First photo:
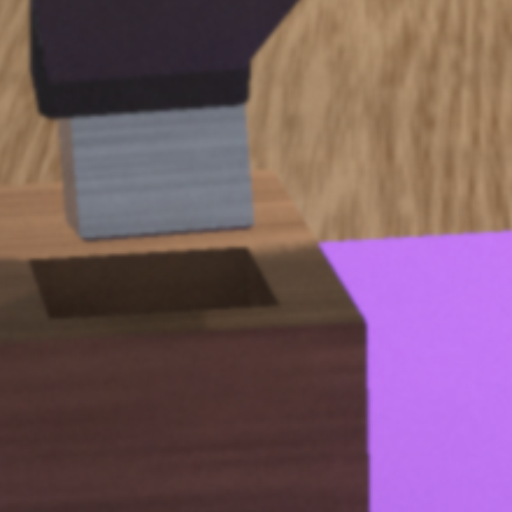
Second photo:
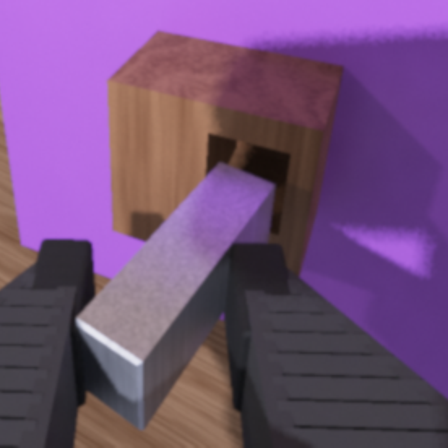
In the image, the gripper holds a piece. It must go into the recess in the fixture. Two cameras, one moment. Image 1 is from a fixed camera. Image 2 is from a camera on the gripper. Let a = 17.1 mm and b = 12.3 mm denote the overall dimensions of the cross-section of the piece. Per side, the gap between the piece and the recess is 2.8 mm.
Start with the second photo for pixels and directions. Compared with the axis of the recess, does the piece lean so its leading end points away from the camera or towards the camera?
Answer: towards
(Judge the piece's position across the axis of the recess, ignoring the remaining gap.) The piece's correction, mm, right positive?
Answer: -2 mm
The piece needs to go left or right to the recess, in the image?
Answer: Left
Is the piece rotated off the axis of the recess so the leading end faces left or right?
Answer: right
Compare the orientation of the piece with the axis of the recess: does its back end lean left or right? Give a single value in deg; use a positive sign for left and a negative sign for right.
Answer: 10
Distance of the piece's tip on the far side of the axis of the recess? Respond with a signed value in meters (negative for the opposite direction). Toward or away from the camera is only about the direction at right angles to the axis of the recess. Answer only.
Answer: -0.001
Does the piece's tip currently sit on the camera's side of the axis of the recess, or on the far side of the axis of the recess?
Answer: camera's side
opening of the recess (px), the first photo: (150, 281)
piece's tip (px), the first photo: (158, 228)
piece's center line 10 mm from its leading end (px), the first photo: (150, 129)
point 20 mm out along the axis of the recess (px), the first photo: (144, 92)
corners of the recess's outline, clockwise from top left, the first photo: (27, 259), (247, 246), (280, 306), (49, 319)
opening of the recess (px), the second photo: (244, 185)
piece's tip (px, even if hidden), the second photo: (245, 203)
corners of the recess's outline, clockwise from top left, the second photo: (207, 132), (290, 153), (278, 235), (203, 212)
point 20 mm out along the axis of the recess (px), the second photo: (215, 248)
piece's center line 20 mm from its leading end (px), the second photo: (195, 266)
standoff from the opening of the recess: 0.006 m
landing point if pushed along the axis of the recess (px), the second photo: (253, 185)
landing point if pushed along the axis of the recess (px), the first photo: (160, 288)
